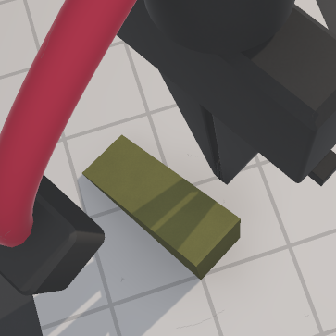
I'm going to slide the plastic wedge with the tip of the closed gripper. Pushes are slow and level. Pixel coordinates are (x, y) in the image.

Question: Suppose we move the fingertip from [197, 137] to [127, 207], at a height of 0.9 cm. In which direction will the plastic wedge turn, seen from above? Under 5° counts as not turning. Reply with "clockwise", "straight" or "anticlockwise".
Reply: anticlockwise
